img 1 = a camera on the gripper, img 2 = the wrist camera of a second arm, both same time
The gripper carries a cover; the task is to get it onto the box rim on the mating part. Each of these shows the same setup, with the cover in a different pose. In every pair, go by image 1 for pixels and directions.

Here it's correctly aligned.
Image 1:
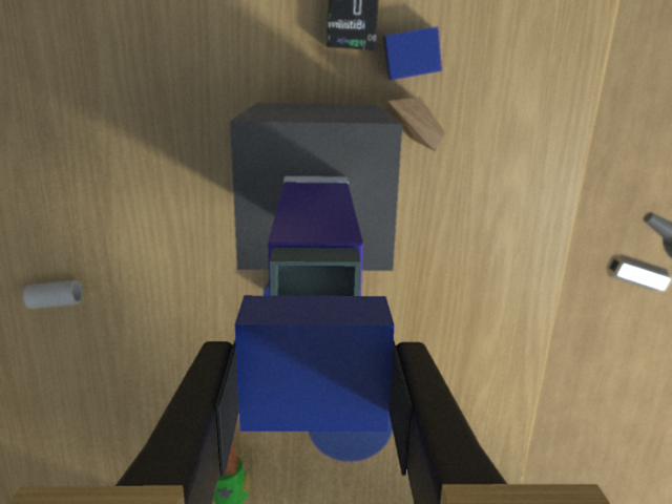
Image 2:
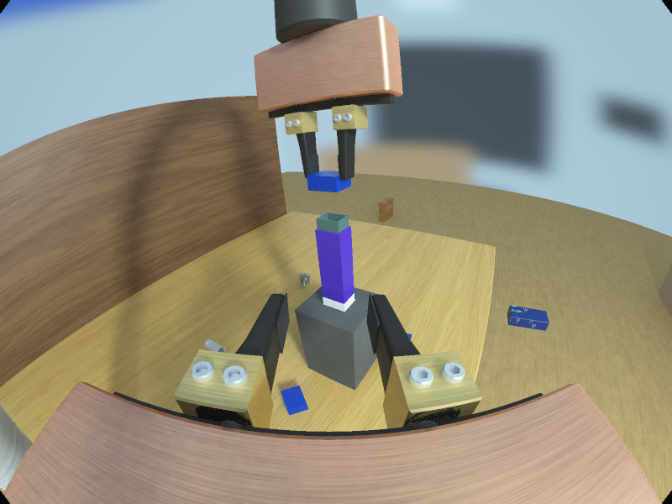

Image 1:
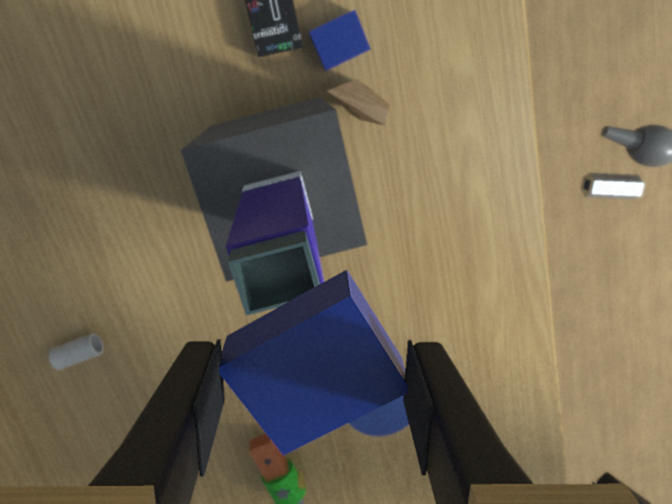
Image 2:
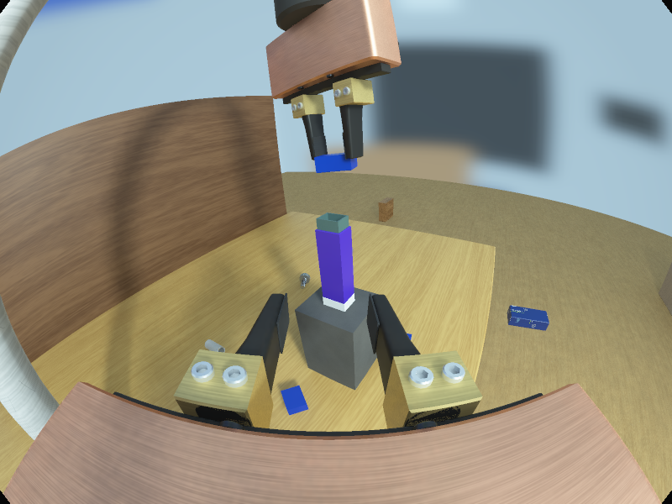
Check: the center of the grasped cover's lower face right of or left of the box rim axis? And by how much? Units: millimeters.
right, 8 mm
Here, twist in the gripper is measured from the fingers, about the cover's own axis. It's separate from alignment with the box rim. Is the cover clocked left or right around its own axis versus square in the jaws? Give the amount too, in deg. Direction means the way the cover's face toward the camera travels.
left, 32°
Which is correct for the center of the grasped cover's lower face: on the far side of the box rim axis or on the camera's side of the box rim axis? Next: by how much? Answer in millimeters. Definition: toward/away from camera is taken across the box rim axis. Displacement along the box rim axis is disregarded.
camera's side, 2 mm
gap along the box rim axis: 40 mm

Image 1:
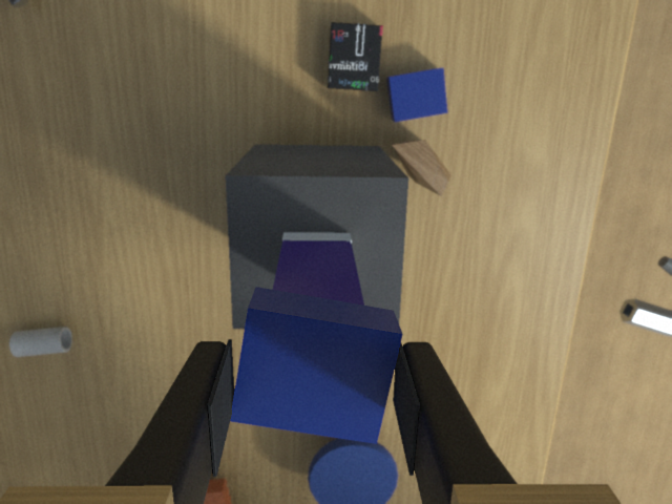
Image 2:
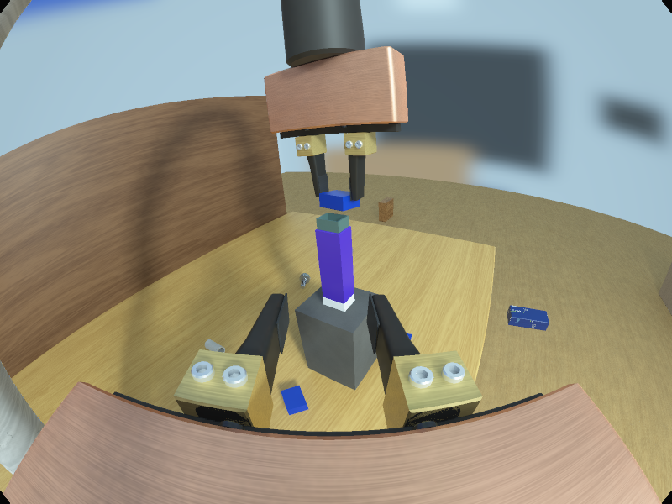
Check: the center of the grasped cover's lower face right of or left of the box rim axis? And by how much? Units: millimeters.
0 mm
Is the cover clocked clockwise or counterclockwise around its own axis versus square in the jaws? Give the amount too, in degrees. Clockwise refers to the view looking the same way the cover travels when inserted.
clockwise, 10°
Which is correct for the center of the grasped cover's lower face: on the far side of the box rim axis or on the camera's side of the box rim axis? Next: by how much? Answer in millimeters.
camera's side, 13 mm
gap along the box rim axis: 5 mm

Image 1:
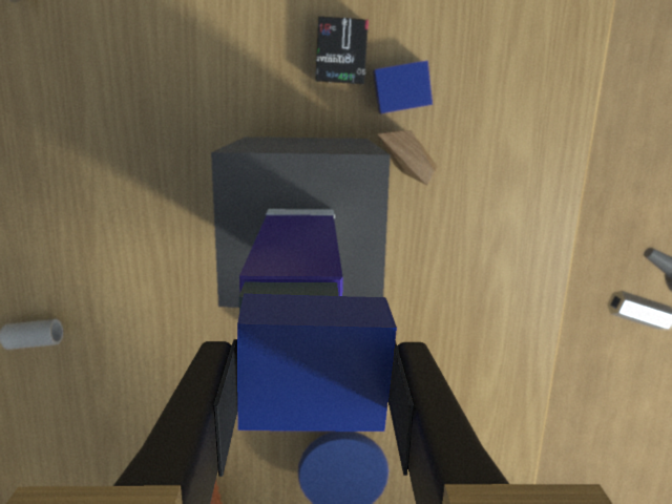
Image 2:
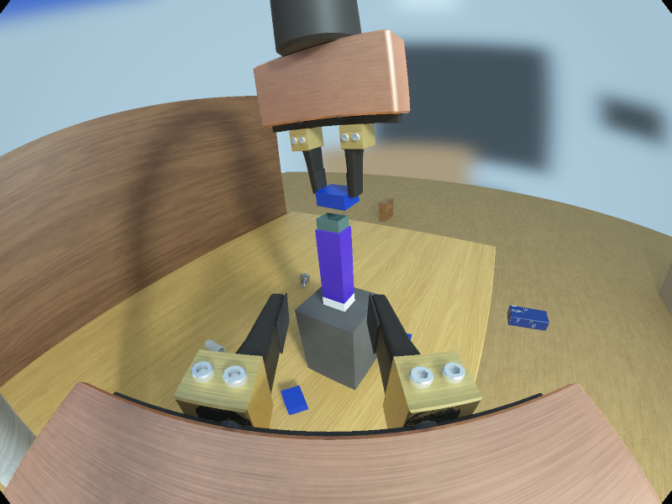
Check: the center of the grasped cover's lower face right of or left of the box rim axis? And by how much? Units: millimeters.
right, 5 mm
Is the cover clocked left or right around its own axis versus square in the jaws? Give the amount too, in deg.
right, 2°
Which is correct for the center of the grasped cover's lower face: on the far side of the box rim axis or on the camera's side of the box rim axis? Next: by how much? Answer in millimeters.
camera's side, 3 mm
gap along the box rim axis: 11 mm
